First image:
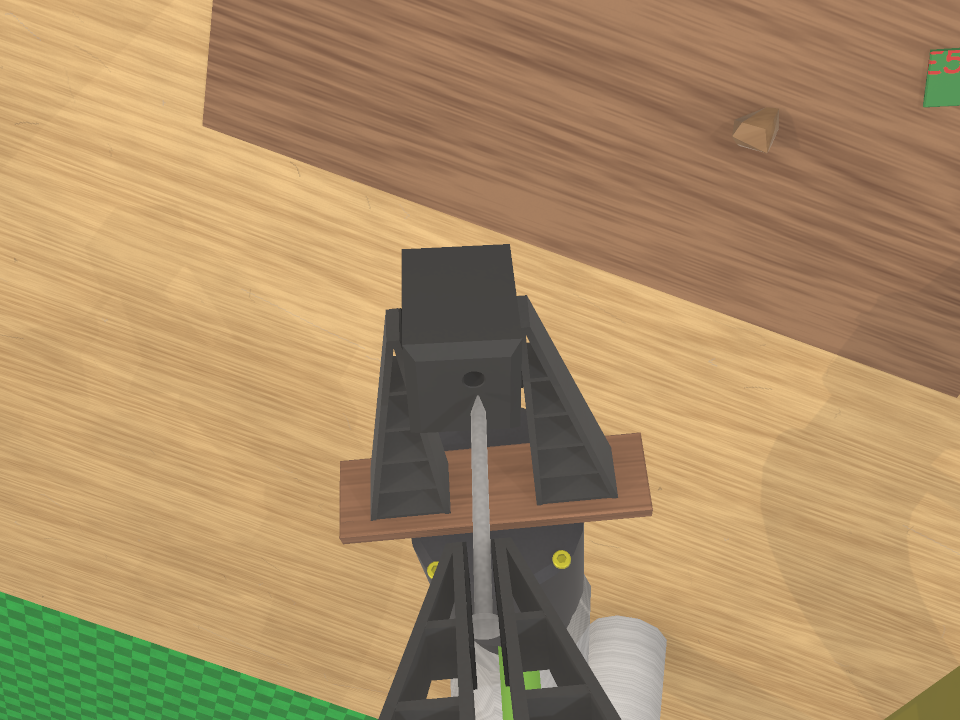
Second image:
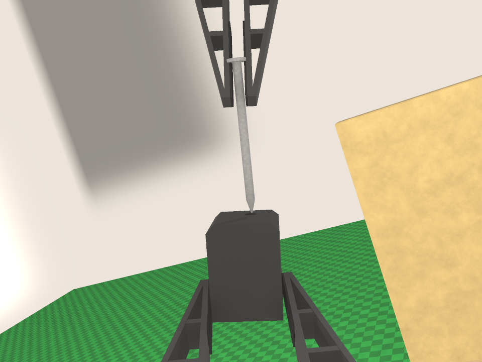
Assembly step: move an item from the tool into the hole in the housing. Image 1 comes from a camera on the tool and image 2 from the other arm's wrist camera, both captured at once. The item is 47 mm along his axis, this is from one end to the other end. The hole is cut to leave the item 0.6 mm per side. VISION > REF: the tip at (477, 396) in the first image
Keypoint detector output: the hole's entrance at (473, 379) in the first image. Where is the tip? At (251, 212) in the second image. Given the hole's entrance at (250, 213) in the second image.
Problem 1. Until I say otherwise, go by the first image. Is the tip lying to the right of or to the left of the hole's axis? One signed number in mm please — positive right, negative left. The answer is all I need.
0.5

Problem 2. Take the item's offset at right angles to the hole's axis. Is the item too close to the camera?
No.
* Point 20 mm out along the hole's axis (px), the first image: (480, 465)
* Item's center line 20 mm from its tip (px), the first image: (480, 483)
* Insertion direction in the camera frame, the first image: [-0.06, -0.71, 0.70]
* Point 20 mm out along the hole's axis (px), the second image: (246, 151)
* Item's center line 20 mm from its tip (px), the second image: (245, 149)
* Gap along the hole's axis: 1.0 mm
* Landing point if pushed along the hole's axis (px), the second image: (252, 215)
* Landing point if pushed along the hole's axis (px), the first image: (477, 392)

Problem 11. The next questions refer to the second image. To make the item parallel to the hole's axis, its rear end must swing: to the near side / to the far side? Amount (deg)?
0 deg
